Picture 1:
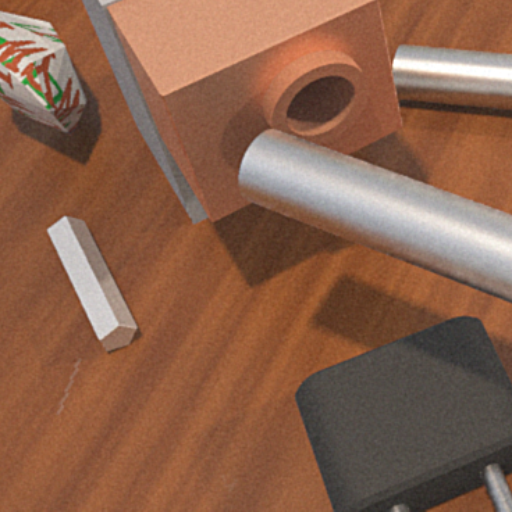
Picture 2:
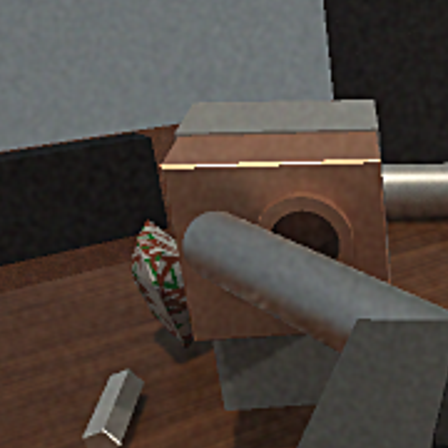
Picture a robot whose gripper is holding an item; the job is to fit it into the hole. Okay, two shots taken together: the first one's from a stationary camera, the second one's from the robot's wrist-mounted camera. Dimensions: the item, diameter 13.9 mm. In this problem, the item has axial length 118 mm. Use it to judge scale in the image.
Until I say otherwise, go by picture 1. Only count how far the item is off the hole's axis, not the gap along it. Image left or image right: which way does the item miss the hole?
Image left
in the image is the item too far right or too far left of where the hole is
too far left
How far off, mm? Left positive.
15.2 mm
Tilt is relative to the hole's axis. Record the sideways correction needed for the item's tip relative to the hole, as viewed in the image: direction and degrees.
Right, 30°
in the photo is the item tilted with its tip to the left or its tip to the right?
left
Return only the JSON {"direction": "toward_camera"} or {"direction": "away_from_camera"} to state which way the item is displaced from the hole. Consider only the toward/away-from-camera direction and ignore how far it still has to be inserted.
{"direction": "toward_camera"}
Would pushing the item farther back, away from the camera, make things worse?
No
